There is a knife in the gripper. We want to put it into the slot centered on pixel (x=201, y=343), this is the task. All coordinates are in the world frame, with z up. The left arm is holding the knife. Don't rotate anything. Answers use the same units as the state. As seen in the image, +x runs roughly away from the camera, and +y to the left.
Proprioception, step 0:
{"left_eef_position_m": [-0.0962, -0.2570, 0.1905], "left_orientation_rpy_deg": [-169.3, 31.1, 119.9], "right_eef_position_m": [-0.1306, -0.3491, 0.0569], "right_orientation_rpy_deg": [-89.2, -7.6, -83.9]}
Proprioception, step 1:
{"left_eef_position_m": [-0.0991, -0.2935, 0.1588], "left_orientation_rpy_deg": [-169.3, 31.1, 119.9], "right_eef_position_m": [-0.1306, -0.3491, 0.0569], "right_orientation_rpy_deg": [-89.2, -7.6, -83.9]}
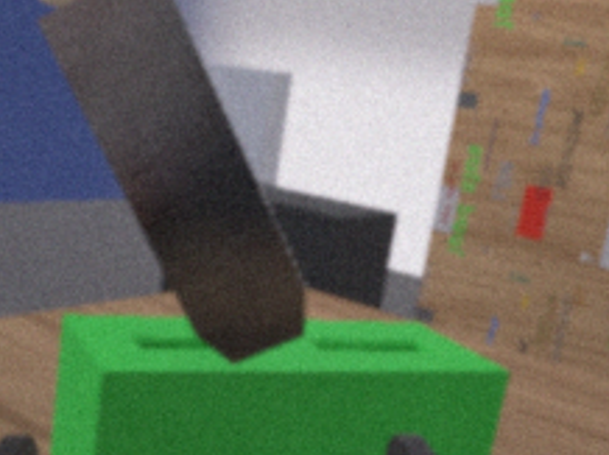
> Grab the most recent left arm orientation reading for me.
[-169.3, 31.1, 119.9]

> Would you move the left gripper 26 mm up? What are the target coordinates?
[-0.0991, -0.2935, 0.1848]
